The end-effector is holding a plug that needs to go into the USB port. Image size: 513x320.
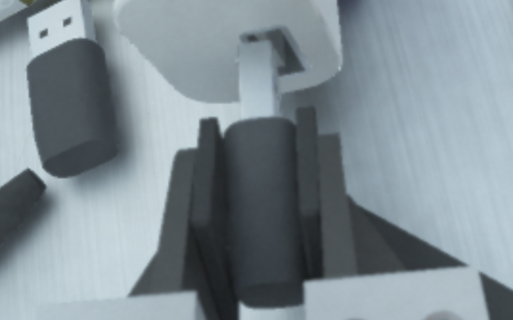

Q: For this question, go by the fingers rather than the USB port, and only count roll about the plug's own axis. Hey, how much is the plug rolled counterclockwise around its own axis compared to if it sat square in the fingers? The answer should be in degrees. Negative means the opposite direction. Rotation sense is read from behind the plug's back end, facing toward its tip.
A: 0
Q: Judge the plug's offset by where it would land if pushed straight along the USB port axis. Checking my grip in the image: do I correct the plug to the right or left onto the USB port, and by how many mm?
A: Right, 2 mm
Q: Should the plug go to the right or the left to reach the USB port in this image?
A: The right
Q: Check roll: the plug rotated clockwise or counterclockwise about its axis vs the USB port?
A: clockwise
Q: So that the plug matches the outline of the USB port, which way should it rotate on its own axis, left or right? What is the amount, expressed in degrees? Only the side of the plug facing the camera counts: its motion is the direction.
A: 12° left
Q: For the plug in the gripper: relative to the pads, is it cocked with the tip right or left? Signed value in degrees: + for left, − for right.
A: 0
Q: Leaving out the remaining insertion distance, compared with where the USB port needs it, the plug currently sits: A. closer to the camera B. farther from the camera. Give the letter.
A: B
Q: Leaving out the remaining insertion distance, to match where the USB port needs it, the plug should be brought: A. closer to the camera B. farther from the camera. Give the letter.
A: A
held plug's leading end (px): [259, 63]
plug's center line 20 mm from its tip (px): [267, 195]
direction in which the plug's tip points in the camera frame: [-0.09, -0.95, 0.30]
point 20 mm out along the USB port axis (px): [285, 186]
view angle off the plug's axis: 59°
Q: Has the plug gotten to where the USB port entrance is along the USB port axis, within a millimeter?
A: yes
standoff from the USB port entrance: 1 mm
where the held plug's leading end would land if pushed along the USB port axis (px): [259, 58]
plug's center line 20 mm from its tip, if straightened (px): [266, 196]
